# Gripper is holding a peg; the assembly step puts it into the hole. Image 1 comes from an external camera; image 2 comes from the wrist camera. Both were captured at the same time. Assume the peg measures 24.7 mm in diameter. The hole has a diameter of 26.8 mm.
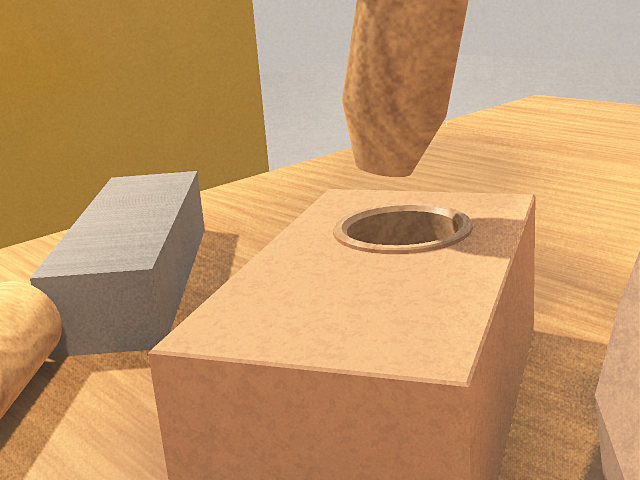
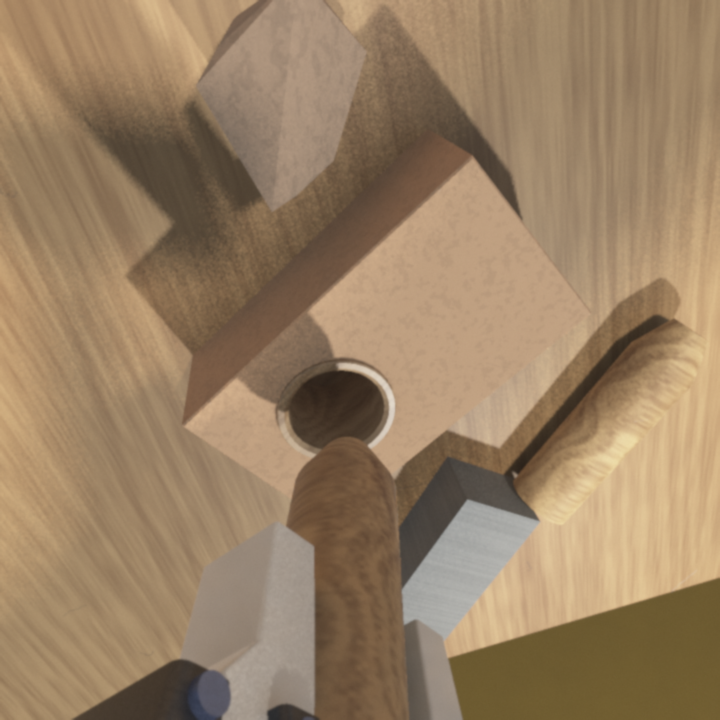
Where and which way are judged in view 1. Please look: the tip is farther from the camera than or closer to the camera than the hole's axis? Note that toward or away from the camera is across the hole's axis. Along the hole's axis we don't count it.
Farther

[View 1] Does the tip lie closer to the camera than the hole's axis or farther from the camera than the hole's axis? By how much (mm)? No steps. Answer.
Farther, 4.4 mm

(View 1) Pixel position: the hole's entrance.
(402, 223)

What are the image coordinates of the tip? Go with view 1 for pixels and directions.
(383, 168)

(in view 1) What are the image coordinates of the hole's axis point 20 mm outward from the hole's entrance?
(398, 142)

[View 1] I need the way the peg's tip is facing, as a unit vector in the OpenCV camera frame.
[-0.14, 0.93, 0.34]

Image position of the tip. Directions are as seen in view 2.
(347, 459)

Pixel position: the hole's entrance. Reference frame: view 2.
(337, 414)

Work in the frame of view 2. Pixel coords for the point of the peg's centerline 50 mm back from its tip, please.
(336, 608)

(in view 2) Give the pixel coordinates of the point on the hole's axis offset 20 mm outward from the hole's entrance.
(348, 459)

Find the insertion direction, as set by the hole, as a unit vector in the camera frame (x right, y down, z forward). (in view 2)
[-0.17, -0.49, 0.85]

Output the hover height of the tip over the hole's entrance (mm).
12.7 mm

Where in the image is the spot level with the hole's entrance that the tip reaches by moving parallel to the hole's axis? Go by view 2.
(341, 430)

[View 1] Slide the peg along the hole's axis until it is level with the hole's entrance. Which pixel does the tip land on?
(386, 218)
